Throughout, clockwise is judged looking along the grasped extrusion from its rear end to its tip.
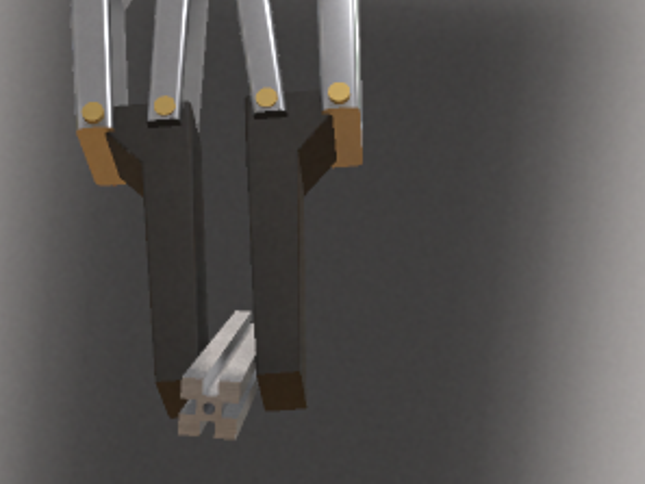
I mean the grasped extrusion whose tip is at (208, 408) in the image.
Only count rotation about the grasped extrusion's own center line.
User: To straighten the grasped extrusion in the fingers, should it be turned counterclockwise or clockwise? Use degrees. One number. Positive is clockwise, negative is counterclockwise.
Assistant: 10

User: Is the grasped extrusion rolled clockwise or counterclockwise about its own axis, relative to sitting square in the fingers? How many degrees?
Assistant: 10° counterclockwise
